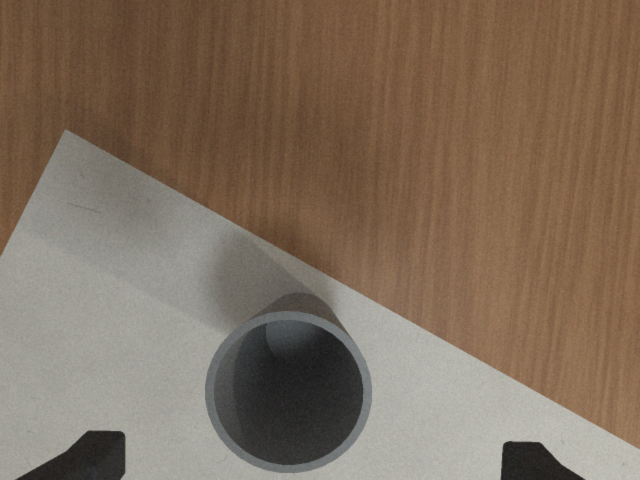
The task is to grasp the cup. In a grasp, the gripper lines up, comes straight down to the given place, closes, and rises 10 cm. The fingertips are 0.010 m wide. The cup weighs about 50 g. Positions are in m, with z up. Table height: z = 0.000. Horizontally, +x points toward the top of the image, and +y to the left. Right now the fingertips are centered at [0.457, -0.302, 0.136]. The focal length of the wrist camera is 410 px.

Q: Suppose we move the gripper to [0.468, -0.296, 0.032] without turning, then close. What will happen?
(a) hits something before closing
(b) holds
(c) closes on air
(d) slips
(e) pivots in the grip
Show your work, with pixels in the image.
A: Open fingertips: [209, 312] and [401, 317]
Their height above the table: 0.032 m
Way in: clear.
The fingers overlap it by 0.052 m from their tips.
Width at the pads: 0.059 m
Once gripped, the pads press on it about 10° from head-on.
Weight: about 50 g
Center of mass: [295, 354], 0.018 m horizontally from the middle of where it's gripped
The pads can hold that.
Answer: b

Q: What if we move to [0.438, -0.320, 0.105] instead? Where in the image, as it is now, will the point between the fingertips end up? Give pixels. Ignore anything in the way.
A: [367, 454]

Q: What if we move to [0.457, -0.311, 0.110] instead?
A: [342, 409]
